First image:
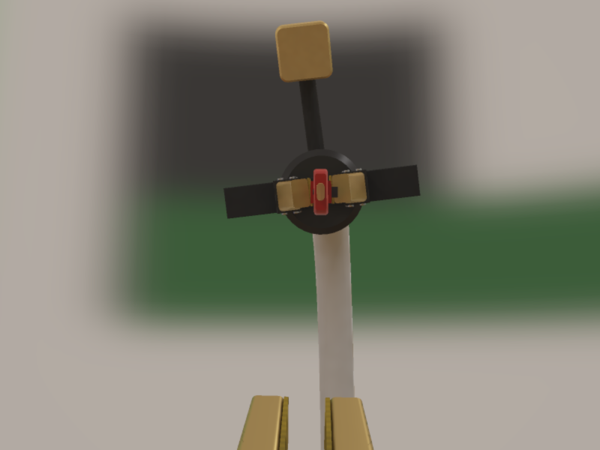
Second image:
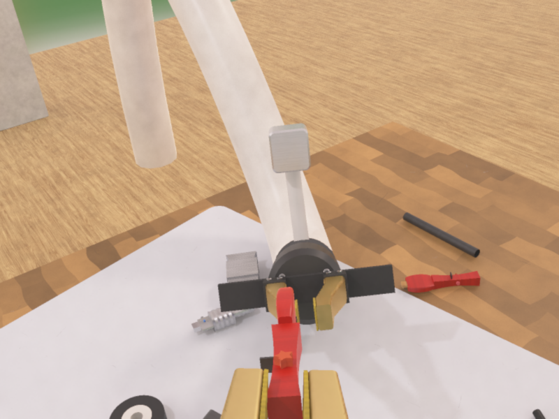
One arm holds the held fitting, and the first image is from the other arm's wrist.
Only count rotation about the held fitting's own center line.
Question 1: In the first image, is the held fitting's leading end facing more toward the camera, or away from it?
toward
